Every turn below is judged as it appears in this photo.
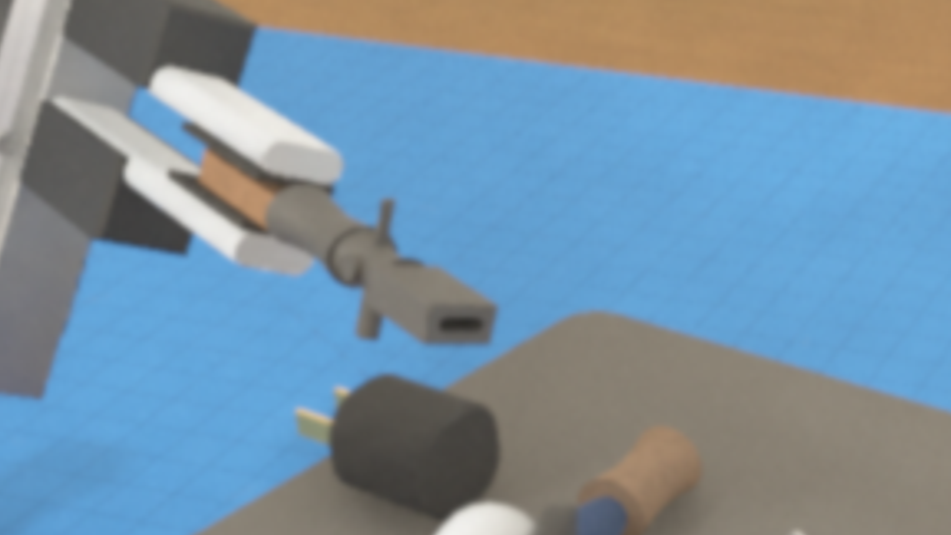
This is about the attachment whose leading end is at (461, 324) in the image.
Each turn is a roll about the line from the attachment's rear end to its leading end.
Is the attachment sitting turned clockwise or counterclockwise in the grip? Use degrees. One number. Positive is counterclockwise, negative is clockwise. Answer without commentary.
8
